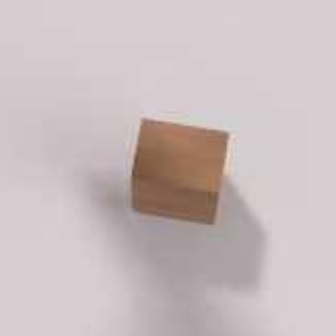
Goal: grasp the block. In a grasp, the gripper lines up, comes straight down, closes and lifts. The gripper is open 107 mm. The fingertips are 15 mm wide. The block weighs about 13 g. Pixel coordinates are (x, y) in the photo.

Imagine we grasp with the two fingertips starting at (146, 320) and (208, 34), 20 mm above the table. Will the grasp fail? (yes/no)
no
